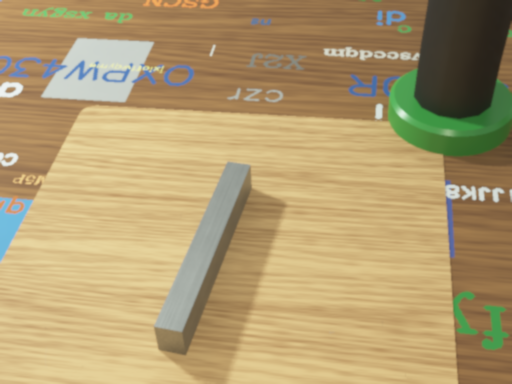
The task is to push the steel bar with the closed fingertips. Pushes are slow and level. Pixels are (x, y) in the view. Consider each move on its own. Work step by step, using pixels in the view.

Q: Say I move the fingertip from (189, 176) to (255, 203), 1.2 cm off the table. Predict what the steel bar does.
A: Center of mass: (208, 248)
Looking along the push, its line passes 4.7 cm left of the center of mass.
Pushing on the left turns it clockwise.
Answer: It slides, and turns clockwise by about 25° (seen from above).

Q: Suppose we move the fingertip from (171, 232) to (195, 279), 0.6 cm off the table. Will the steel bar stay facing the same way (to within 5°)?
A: Center of mass: (208, 248)
Looking along the push, its line passes 1.5 cm right of the center of mass.
Pushing on the right turns it counterclockwise.
Answer: No.
